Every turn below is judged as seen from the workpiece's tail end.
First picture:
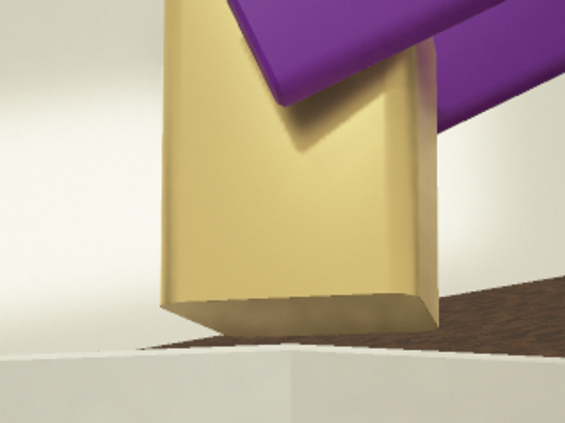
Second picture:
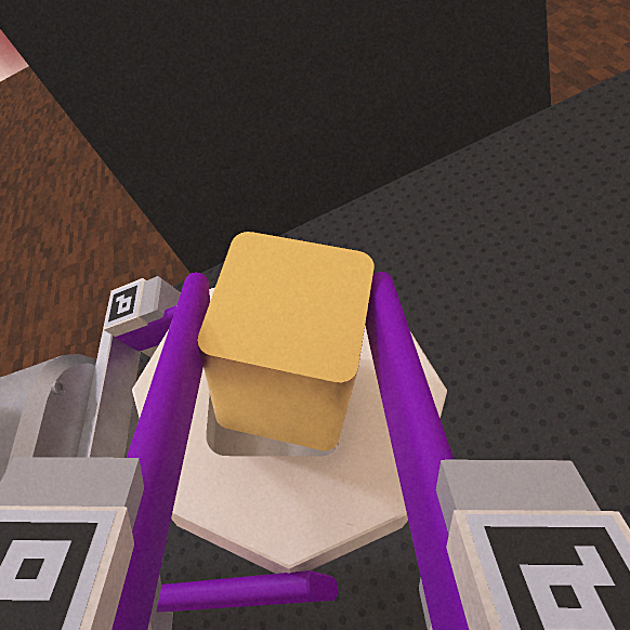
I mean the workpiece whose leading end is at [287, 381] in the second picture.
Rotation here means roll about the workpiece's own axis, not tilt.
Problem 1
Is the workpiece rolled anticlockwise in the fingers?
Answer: No

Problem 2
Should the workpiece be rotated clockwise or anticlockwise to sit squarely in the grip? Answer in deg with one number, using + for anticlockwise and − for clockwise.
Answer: +13
